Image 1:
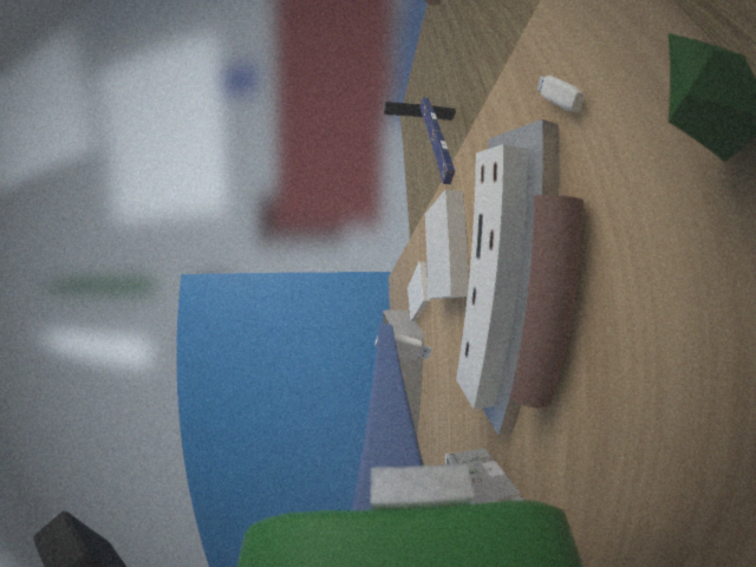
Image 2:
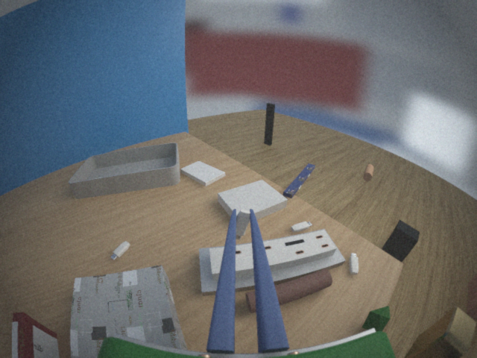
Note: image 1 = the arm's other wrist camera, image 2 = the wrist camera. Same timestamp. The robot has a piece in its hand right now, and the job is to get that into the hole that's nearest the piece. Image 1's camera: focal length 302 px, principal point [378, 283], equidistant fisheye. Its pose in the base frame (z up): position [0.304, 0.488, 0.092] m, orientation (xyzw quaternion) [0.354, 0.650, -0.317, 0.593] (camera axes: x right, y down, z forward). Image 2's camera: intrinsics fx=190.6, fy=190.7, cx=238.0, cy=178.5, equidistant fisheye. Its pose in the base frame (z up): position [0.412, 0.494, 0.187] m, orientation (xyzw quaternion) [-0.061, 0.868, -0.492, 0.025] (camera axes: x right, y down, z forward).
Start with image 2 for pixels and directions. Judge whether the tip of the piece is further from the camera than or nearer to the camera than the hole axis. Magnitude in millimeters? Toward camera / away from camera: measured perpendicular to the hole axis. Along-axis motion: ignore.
nearer, 0.8 mm

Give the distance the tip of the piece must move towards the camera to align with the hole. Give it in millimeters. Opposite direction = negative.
-0.8

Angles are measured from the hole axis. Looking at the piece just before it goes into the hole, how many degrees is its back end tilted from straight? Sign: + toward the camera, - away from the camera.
-11°

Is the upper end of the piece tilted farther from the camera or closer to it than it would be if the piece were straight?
farther

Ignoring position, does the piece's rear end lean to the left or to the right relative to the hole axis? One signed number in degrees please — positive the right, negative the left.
14

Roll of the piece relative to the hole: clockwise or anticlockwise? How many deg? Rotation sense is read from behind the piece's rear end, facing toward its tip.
Hard to tell from this view: probably between 14 deg clockwise and 15 deg anticlockwise. A closer look or another angle would help.

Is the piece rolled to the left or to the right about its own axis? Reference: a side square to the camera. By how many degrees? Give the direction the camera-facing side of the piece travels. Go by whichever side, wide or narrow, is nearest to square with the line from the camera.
Can't tell exactly from this view: somewhere between 2 deg left and 36 deg right. A closer look or another angle would help.
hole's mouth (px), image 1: [467, 349]
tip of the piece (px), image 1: [429, 353]
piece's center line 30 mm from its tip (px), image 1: [379, 339]
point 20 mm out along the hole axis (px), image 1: [435, 351]
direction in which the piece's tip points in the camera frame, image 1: [0.95, 0.30, 0.03]
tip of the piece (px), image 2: [236, 238]
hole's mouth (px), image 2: [236, 252]
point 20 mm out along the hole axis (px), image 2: [236, 240]
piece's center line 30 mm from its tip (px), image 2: [245, 212]
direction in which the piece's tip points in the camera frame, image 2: [-0.26, 0.91, 0.32]
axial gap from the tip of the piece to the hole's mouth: 23.5 mm
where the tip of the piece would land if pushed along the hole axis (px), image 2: [236, 253]
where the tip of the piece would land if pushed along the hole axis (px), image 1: [467, 351]

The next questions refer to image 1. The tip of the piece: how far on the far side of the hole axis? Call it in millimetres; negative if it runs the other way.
-0.5

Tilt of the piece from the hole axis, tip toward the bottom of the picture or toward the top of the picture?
down
